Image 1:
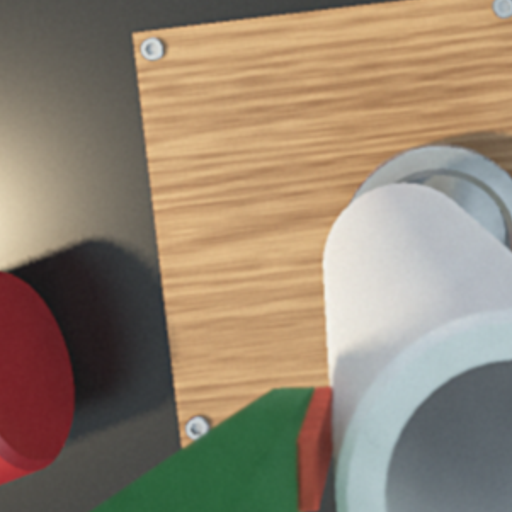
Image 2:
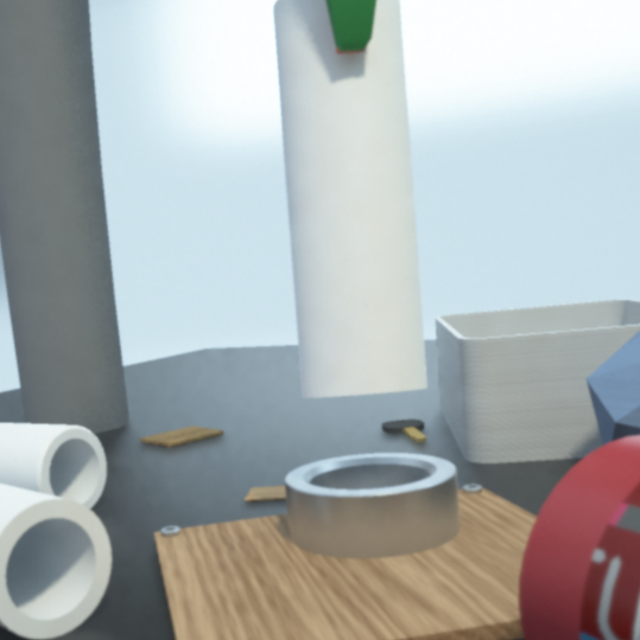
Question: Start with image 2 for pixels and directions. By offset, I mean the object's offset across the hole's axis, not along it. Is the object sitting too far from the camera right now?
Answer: No
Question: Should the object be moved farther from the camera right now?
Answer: Yes
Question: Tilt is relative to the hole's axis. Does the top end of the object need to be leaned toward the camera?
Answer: Yes
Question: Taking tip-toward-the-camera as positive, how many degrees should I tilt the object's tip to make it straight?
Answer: -7 degrees
